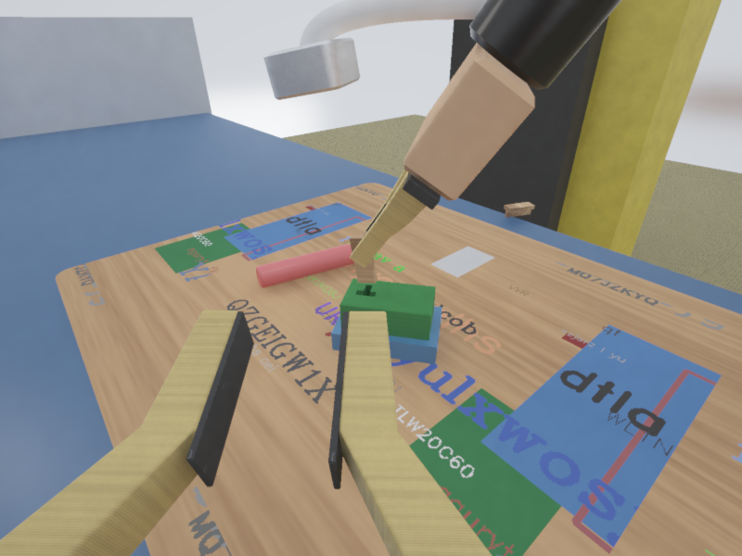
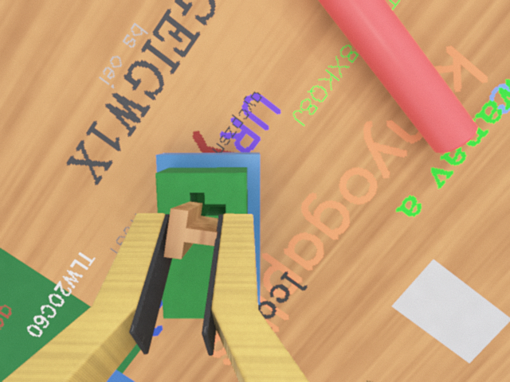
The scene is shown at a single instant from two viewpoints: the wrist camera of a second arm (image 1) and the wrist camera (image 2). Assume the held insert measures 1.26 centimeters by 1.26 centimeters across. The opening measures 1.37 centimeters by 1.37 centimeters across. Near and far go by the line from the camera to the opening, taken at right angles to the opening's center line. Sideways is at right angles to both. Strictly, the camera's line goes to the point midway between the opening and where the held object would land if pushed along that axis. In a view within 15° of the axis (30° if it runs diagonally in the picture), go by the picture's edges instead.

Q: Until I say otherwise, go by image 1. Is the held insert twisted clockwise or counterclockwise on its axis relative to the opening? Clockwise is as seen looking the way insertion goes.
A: clockwise
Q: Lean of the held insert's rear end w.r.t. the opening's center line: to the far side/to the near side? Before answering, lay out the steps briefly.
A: If it were straight, the held insert would be seen about 59° from end-on
It's seen about 64° from end-on
Its rear end leans 64 - 59 = 5° to the far side, so its tip points to the near side
Answer: far side
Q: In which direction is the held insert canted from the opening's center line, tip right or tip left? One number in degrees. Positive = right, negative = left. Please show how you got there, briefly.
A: Tip at (369, 278)
30 mm back along its center line: (362, 238)
If it were straight, that would be at (368, 238)
The difference has a component of 6.4 px left
At about 1.54 px/mm, that's 6.4 / 1.54 = 4.2 mm
Its rear end leans asin(4.2 / 30) = 8° that way, so its tip points right
Answer: 8
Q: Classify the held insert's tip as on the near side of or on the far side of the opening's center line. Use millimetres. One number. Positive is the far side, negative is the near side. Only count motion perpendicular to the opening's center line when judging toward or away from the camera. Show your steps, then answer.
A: Image 1: tip at (369, 278), opening at (367, 290)
Image 2: tip at (204, 221), opening at (208, 209)
Let g be the gap along the axis, d the offset away from image 1's camera, and s the offset to the right in image 1
s ≈ 1.9 mm
In image 1 it looks 7.9 mm out along the axis: 0.84 g + 0.55 d = 7.9
In image 2 it looks 4.1 mm out along the axis: 0.27 g - 0.68 d + 0.68 s = 4.1
Solving: g = 9.6 mm, d = -0.3 mm
Answer: -0.3
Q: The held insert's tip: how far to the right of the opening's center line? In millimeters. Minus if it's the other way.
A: 1.9
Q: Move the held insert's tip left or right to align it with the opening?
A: left
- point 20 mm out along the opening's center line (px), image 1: (366, 265)
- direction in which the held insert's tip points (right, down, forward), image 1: [0.16, 0.88, 0.44]
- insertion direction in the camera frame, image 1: [0.02, 0.85, 0.52]
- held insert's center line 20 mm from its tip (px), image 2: (197, 229)
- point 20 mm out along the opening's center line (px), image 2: (199, 224)
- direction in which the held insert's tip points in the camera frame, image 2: [-0.05, -0.01, 1.00]
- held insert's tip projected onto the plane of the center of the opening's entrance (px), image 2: (208, 214)
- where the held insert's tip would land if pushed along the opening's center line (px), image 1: (370, 290)
